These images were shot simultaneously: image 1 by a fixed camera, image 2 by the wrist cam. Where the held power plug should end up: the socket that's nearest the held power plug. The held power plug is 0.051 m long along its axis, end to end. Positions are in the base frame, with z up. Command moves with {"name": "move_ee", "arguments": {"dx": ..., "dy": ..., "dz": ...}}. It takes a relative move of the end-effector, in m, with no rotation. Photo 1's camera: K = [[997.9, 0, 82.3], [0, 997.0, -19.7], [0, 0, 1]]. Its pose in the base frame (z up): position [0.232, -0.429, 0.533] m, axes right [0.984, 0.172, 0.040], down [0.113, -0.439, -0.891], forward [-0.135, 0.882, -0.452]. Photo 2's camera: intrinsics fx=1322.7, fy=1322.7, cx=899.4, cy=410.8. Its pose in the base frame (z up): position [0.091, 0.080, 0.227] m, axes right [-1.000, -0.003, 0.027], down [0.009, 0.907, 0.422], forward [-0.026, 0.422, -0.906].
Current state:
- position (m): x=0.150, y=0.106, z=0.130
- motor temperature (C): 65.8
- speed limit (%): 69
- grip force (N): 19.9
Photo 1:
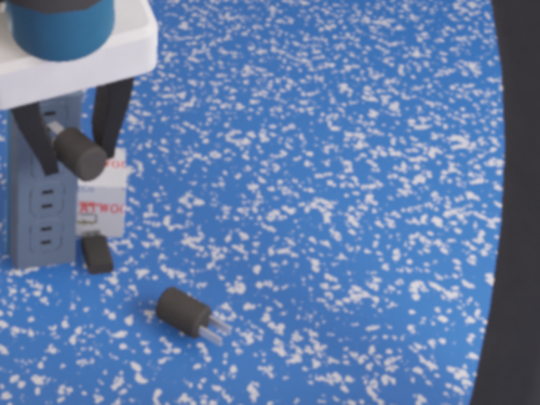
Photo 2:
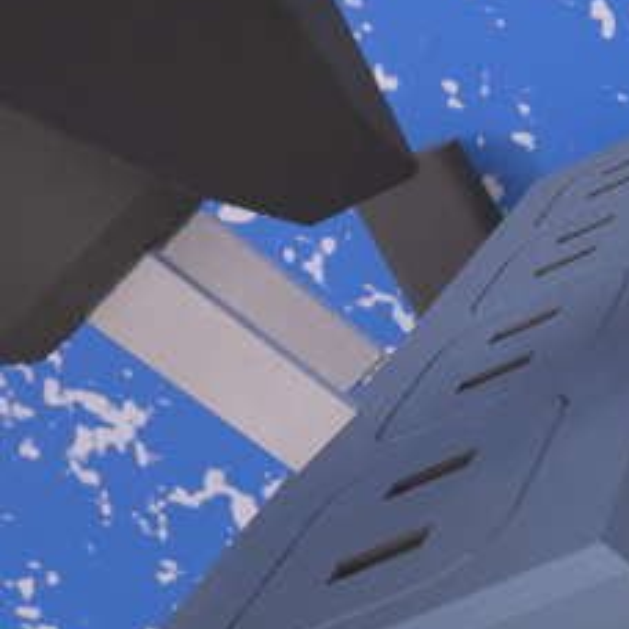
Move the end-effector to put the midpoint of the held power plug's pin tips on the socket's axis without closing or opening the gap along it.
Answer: {"name": "move_ee", "arguments": {"dx": 0.000, "dy": 0.000, "dz": 0.002}}
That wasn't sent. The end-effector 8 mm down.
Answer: {"name": "move_ee", "arguments": {"dx": 0.000, "dy": 0.000, "dz": -0.008}}
